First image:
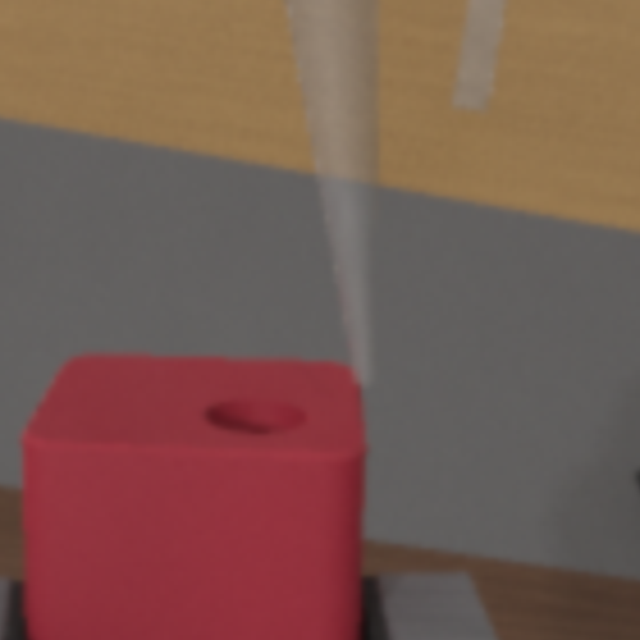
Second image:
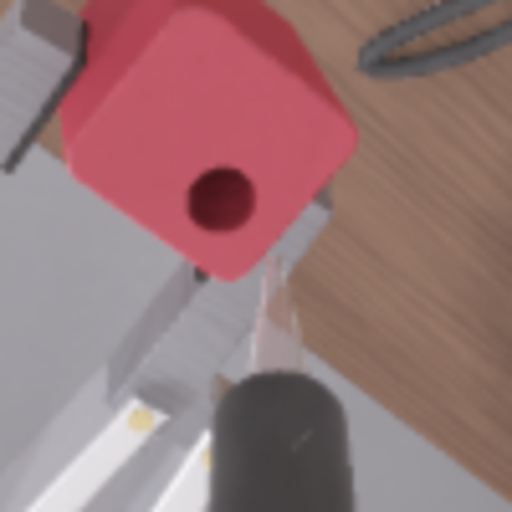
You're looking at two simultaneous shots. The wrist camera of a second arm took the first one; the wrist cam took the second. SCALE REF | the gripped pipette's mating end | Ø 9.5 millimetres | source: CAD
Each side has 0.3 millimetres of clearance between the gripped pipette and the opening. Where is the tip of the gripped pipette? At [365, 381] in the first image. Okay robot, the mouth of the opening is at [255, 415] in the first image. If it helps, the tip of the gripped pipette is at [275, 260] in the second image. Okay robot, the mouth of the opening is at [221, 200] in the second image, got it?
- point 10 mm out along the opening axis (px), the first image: [257, 316]
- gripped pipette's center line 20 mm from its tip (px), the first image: [347, 176]
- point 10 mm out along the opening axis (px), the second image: [231, 228]
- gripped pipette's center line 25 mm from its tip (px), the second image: [277, 340]
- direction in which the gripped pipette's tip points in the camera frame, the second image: [0.03, -0.43, 0.90]
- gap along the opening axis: 4.3 mm
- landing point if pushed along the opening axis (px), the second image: [270, 248]
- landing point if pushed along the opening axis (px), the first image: [363, 424]
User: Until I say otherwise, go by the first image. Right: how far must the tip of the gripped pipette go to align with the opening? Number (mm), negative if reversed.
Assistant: -10.3
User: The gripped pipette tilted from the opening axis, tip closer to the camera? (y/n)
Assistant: no
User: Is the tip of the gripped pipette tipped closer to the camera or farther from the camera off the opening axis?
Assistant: farther
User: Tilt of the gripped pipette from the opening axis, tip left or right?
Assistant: right
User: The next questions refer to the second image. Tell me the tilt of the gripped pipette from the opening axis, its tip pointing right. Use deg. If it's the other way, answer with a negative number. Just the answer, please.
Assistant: 8
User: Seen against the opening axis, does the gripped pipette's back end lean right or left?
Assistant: left
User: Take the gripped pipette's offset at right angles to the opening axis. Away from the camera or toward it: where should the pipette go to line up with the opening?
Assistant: Toward it
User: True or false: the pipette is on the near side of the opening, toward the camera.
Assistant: False
